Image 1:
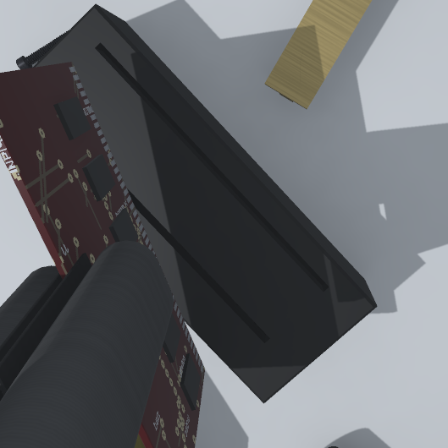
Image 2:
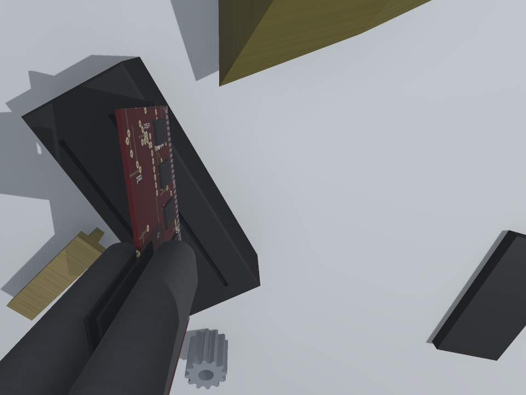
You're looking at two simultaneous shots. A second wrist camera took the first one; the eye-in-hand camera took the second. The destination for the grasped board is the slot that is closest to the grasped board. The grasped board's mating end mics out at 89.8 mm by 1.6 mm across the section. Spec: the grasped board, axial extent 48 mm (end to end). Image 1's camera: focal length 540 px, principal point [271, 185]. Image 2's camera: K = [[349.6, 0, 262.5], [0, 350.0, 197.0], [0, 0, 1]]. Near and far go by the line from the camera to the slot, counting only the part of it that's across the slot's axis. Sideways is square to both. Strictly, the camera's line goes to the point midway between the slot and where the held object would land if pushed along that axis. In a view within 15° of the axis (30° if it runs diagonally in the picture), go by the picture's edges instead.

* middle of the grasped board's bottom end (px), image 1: [141, 229]
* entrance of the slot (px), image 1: [155, 223]
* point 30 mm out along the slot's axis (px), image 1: [121, 249]
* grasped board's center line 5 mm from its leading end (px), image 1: [137, 236]
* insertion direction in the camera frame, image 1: [0.04, -0.12, 0.99]
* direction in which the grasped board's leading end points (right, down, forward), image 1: [-0.04, -0.27, 0.96]
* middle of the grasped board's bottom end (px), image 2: [177, 221]
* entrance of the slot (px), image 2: [176, 211]
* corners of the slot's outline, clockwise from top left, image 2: [110, 119], [115, 117], [227, 282], [223, 284]
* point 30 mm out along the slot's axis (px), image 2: [162, 251]
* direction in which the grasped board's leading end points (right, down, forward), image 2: [-0.04, -0.27, 0.96]
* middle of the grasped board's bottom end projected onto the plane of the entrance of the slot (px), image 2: [180, 212]
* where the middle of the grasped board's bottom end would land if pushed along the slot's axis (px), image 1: [149, 223]

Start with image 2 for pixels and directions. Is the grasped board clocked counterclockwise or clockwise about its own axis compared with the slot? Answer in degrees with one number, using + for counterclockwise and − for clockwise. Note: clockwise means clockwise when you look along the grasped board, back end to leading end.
-24

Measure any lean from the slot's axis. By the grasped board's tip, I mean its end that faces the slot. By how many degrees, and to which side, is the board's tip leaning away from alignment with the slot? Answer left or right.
5 degrees, right

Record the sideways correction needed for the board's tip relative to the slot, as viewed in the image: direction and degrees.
Left, 5°

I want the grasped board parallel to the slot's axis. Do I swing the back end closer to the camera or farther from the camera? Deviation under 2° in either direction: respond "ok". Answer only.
farther

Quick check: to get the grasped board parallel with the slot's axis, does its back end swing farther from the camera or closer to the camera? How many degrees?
9° farther
